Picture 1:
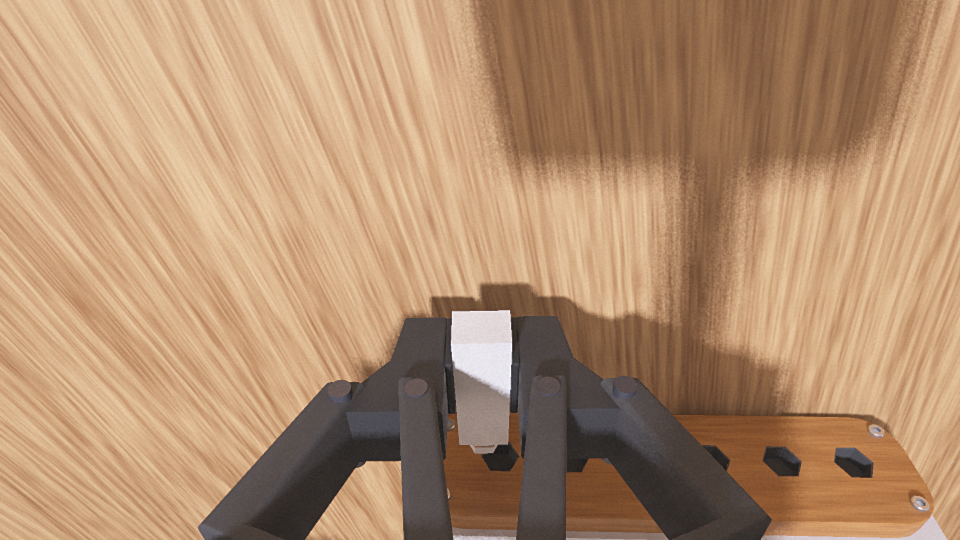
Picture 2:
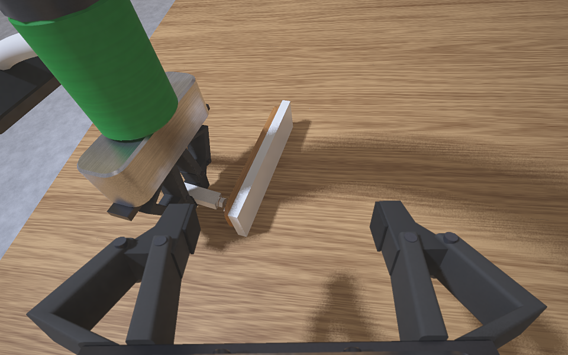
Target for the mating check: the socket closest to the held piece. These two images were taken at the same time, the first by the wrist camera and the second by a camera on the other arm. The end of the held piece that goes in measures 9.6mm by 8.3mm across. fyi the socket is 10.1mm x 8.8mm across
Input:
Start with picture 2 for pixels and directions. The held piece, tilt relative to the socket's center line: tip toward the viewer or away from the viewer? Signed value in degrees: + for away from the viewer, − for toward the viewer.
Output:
5.2

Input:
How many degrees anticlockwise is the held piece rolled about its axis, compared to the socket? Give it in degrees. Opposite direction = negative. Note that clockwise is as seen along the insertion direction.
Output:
2.1

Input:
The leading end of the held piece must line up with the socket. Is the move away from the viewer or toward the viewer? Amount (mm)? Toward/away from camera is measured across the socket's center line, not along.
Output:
Away, 3.2 mm

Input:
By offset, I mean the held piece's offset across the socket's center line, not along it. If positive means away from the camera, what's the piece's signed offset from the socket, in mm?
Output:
-3.2 mm

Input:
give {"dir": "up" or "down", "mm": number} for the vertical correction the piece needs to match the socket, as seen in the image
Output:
{"dir": "up", "mm": 3.6}

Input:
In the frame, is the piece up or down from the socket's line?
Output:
It's down from the line in the frame.

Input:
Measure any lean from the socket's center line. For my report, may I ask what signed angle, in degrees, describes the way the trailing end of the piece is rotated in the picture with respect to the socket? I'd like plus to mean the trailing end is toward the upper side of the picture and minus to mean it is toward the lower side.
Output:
+2.5°

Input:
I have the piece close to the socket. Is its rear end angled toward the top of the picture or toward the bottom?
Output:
Top

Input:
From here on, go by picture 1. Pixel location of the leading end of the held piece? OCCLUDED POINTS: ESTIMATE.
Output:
[483, 439]

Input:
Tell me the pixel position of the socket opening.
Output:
[500, 456]

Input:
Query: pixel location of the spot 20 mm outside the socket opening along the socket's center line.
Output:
[501, 412]

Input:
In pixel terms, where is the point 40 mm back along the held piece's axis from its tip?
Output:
[481, 349]

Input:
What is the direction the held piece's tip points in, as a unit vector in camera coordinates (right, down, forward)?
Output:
[0.02, 0.71, 0.70]

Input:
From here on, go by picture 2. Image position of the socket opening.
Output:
[236, 202]

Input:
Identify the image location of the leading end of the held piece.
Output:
[224, 203]

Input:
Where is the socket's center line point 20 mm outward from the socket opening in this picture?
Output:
[216, 197]

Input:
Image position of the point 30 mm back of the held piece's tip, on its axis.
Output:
[194, 194]

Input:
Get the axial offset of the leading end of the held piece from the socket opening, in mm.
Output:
9.8 mm

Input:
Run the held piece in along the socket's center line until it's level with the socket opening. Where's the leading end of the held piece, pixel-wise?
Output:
[234, 205]

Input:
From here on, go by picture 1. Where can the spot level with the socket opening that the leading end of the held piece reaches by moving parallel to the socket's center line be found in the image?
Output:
[484, 460]
